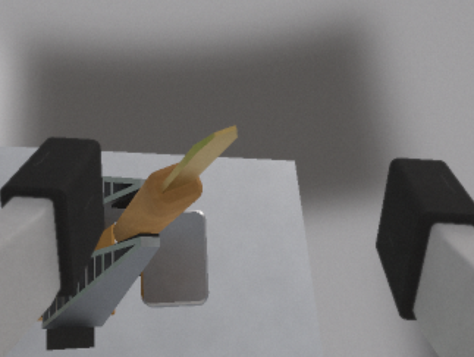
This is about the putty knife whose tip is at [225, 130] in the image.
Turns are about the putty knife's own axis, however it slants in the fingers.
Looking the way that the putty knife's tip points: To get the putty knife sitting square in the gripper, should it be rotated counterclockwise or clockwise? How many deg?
counterclockwise, 22.6°
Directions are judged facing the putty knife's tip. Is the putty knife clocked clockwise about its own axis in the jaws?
no
